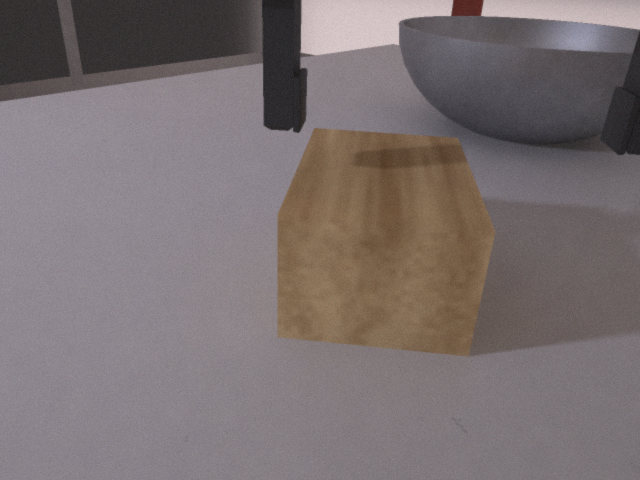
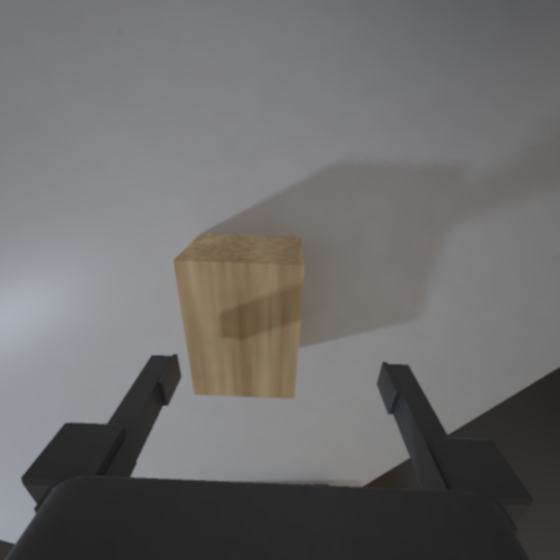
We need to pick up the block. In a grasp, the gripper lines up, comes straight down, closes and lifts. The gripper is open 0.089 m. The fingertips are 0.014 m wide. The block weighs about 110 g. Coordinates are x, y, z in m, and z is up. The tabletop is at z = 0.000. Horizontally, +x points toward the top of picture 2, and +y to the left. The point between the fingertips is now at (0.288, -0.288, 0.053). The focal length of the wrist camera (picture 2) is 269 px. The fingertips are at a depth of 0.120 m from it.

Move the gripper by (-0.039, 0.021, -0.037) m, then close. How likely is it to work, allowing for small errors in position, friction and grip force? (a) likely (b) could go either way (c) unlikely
b

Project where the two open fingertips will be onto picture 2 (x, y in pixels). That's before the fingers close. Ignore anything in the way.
(177, 368) and (317, 374)

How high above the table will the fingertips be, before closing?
0.017 m
